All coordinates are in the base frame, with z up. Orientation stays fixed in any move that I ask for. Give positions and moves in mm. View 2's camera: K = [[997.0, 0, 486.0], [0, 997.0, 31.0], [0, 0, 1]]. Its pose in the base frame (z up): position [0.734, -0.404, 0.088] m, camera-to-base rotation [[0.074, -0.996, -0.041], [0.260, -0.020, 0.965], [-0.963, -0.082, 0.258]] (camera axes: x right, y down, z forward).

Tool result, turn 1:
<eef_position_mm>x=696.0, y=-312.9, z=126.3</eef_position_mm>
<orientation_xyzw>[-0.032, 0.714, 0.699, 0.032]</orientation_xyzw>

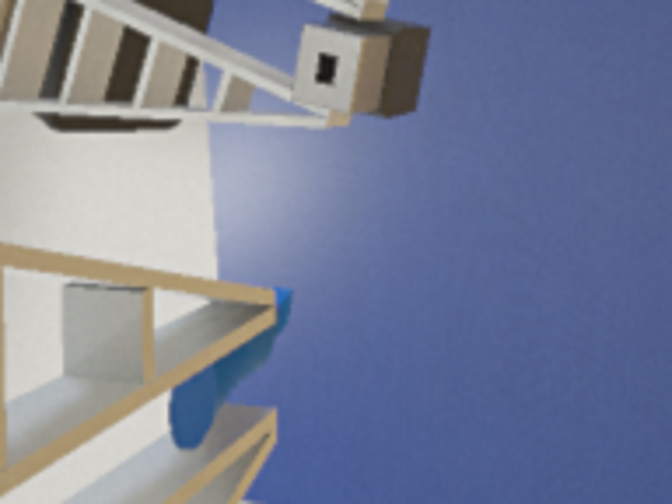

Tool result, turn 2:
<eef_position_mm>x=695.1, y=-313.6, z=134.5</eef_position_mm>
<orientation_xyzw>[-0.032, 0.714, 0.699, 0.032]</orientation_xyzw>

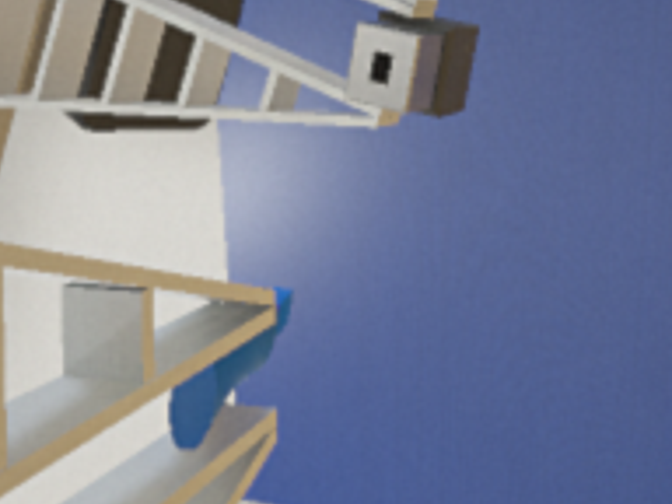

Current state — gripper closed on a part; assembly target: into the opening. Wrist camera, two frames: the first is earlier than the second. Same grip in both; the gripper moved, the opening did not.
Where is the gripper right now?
x=695.1, y=-313.6, z=134.5

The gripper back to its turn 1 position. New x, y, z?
x=696.0, y=-312.9, z=126.3
